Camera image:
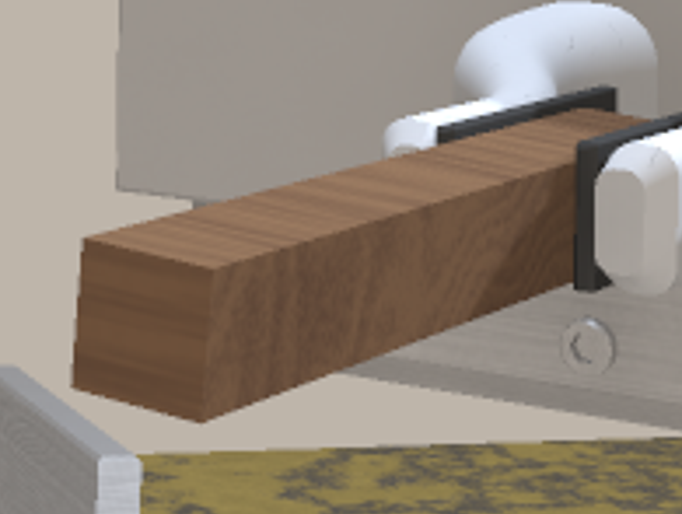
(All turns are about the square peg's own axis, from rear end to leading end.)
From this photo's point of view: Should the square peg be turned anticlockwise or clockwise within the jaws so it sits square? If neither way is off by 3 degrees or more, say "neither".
anticlockwise
